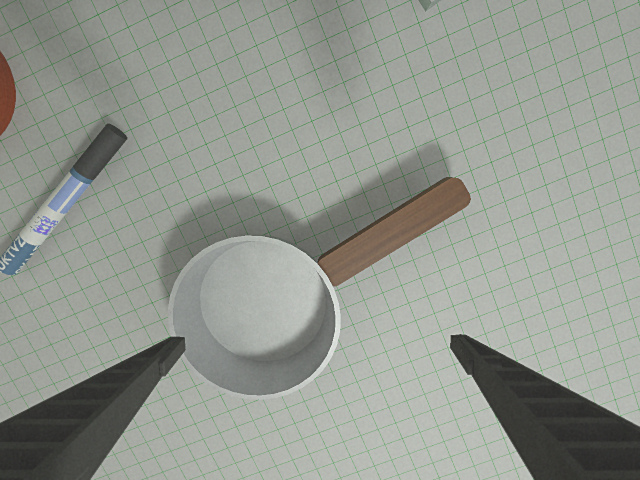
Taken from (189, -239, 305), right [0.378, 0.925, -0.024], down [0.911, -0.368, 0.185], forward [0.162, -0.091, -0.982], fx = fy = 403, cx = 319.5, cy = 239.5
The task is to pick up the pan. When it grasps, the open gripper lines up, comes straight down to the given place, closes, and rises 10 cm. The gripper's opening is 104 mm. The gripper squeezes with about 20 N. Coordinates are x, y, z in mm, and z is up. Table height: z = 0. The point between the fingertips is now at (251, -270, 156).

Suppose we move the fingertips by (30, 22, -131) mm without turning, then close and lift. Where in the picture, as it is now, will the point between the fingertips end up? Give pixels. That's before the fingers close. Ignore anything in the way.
(365, 288)

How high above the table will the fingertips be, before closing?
25 mm

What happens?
It swings in the fingers, since they grip too far from its center of mass.

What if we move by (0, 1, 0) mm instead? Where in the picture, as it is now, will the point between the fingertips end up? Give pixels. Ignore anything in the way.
(319, 341)

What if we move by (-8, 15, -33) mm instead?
(341, 284)

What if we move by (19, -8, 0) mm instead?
(315, 389)

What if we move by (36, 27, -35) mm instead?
(398, 355)
